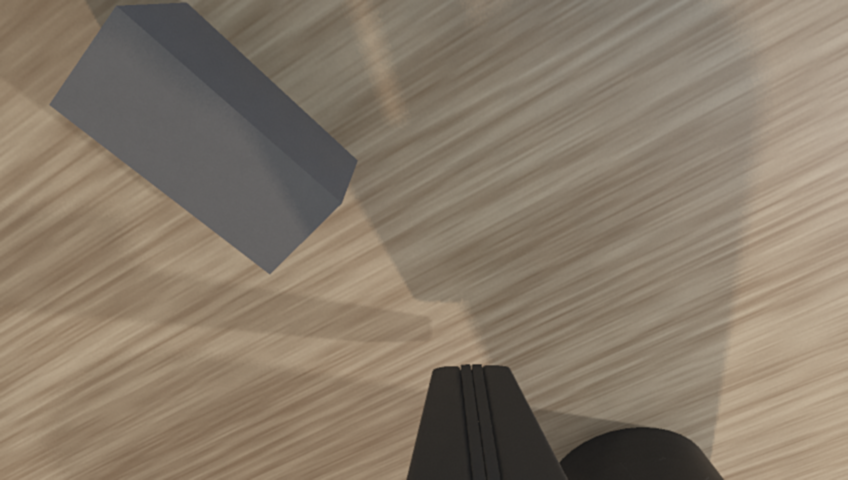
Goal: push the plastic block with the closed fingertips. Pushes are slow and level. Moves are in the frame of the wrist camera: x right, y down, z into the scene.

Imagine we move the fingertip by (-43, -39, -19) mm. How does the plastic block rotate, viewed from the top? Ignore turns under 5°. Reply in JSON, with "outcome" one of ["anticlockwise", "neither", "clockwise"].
{"outcome": "clockwise"}
